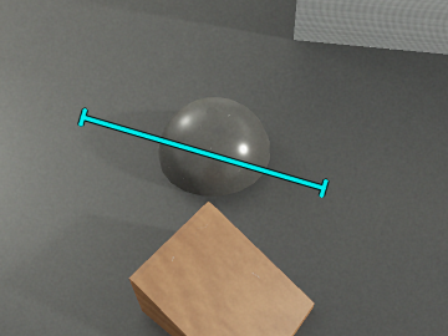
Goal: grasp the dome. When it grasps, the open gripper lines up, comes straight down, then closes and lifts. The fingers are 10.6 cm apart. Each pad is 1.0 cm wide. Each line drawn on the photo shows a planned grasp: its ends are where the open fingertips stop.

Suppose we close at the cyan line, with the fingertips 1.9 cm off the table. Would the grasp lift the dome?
No
